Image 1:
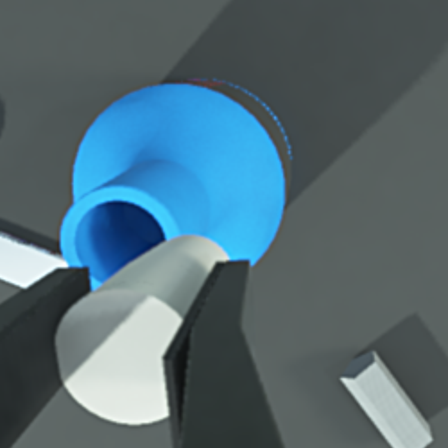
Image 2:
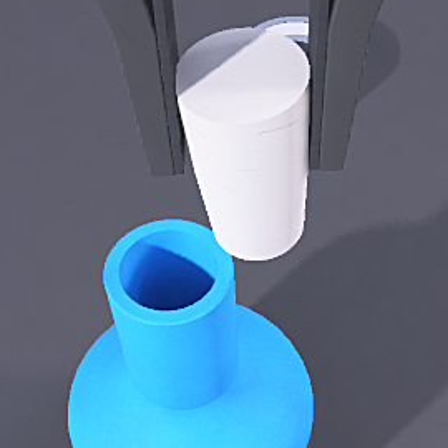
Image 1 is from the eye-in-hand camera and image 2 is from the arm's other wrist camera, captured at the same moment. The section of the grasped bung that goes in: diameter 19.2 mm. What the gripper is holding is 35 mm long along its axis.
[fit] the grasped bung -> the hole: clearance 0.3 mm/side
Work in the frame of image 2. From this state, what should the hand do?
Tilt the grasped bung's back end 3.5 degrees to the right, pivoting on its tip. Shift the grasped bung 17.9 mm to the left and 3.5 mm further from the camera. Then push it straight in.
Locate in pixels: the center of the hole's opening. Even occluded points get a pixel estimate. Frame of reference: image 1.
(121, 245)
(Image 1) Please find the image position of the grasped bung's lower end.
(191, 276)
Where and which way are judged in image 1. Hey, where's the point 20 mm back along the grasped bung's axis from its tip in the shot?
(159, 316)
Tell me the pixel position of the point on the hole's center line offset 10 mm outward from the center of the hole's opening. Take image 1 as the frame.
(106, 259)
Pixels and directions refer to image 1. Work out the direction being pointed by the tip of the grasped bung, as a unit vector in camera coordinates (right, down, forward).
[0.06, -0.26, 0.96]
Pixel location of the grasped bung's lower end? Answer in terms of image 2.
(258, 223)
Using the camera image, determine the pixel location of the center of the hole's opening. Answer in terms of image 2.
(168, 269)
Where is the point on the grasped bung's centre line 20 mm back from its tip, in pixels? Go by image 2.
(249, 147)
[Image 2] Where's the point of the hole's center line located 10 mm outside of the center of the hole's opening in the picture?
(163, 238)
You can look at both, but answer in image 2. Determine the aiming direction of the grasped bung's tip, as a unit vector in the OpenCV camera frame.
[0.08, 0.51, 0.86]
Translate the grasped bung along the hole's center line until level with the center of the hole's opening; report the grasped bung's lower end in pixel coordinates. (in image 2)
(259, 275)
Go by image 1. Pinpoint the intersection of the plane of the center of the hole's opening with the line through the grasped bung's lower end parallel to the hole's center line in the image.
(206, 252)
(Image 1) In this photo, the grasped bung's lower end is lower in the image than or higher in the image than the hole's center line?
lower
